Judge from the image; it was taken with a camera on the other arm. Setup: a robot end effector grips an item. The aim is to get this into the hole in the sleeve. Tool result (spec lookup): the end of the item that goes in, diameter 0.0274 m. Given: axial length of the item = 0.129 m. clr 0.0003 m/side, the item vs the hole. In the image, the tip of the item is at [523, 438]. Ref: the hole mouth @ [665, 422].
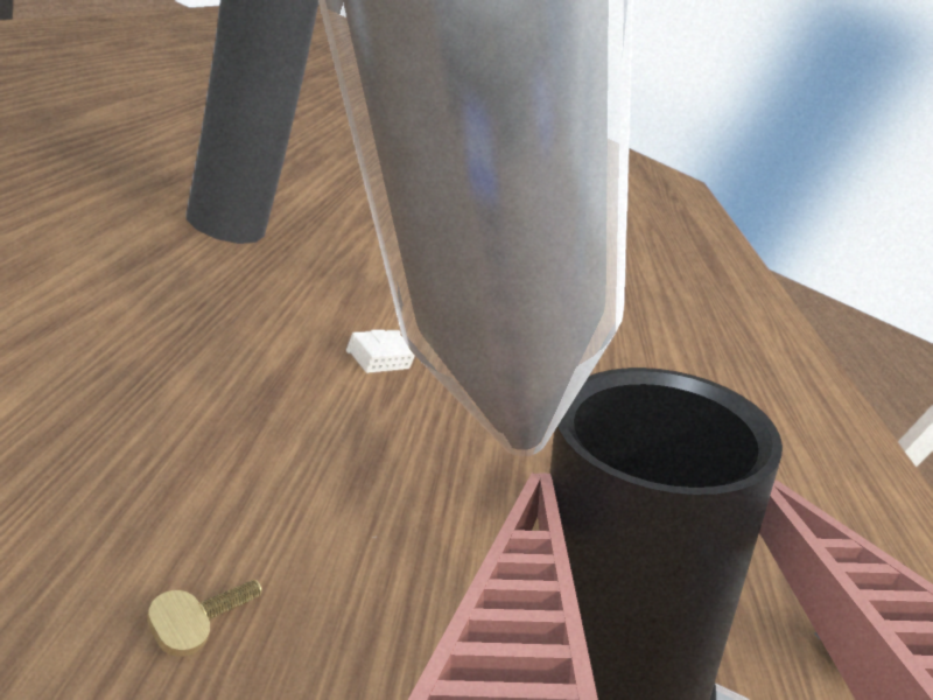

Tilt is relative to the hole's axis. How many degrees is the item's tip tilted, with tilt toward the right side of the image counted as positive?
5°
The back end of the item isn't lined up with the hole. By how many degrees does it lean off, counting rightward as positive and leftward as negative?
-5°
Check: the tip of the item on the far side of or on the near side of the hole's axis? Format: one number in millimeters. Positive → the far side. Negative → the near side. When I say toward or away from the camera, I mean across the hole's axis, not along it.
-11.4
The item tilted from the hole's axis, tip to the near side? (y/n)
No
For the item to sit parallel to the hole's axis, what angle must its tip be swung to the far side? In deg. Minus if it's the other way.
-14
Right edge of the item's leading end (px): [547, 440]
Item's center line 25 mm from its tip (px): [509, 303]
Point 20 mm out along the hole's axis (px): [687, 305]
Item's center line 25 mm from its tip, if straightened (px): [535, 280]
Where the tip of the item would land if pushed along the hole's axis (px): [523, 444]
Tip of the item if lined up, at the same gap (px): [666, 416]
